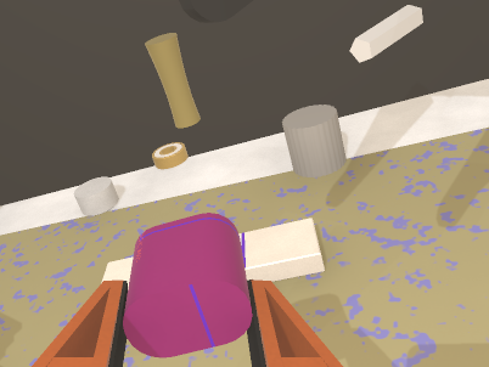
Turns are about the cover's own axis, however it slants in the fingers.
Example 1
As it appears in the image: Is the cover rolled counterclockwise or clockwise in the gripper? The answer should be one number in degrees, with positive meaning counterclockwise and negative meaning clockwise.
17
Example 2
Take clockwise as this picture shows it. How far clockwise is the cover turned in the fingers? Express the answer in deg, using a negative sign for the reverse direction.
-17
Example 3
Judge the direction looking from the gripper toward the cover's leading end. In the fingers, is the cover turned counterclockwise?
Yes
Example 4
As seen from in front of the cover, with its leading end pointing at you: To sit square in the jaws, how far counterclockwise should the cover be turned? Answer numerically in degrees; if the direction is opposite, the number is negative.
17
